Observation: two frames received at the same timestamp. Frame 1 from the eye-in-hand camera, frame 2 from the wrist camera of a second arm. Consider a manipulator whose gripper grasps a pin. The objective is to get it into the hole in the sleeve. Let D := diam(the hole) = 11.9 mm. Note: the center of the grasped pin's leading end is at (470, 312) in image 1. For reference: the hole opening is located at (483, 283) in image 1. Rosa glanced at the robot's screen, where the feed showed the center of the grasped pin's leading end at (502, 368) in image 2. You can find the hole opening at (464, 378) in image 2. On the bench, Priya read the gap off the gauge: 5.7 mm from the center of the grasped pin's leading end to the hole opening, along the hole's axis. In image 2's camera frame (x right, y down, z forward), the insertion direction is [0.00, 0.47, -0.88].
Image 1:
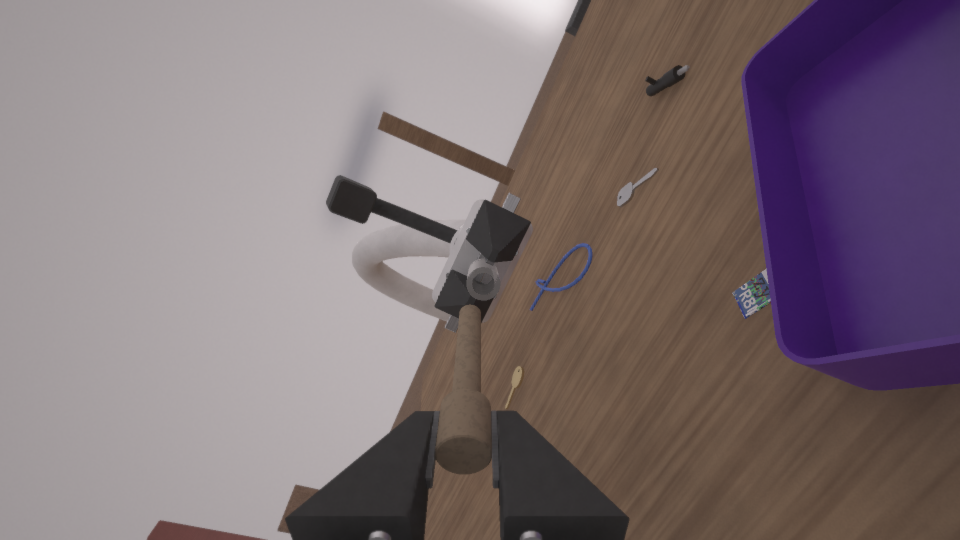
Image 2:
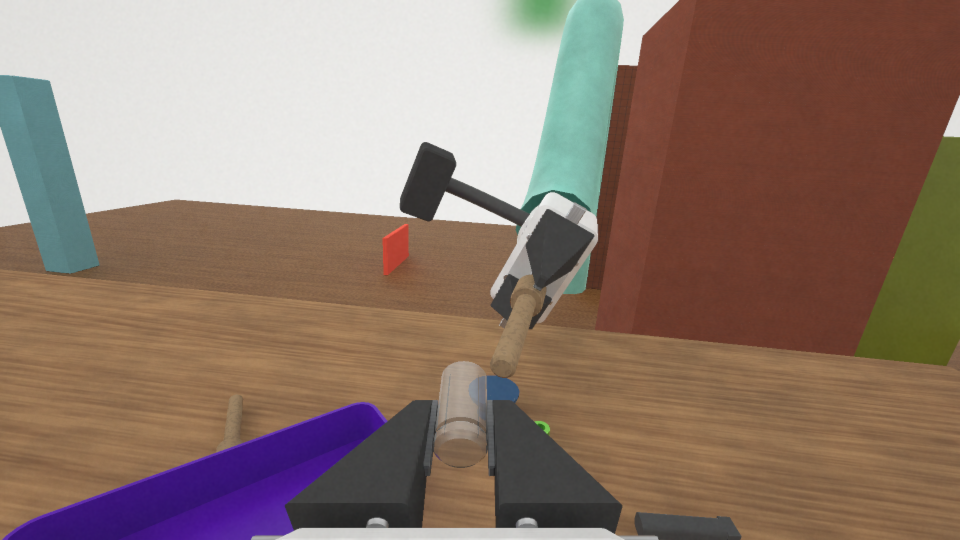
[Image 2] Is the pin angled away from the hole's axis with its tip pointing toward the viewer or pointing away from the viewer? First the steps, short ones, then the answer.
Tip at (502, 368)
50 mm back along its center line: (521, 315)
If it were straight, that would be at (497, 303)
The difference has a component of 9.5 px away from the viewer
At about 1.61 px/mm, that's 9.5 / 1.61 = 5.9 mm
Its tail end leans asin(5.9 / 50) = 7° that way, so its tip points toward the viewer
Final answer: Toward
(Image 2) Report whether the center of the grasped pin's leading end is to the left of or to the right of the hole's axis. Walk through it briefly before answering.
Tip at (502, 368), hole at (464, 378)
Gap along the axis ≈ 5.7 mm
Pushed straight in, it lands at (502, 378)
Its miss has a component of 38.8 px to the right
Scale that way ≈ 2.51 px/mm
Offset = 38.8 / 2.51 = 15.5 mm
Final answer: Right
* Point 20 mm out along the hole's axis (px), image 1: (483, 292)
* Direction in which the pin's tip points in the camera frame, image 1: [0.00, -0.45, 0.89]
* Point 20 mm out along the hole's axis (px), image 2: (465, 347)
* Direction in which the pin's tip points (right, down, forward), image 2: [-0.26, 0.35, -0.90]
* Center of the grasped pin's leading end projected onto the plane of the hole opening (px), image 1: (470, 309)
